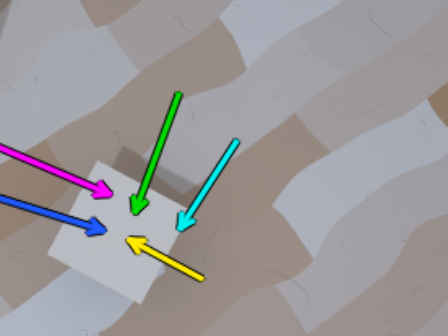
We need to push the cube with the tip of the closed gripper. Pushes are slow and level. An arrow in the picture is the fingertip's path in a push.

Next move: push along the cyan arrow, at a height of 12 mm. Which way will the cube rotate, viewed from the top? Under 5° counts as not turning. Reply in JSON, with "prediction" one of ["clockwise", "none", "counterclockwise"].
{"prediction": "clockwise"}
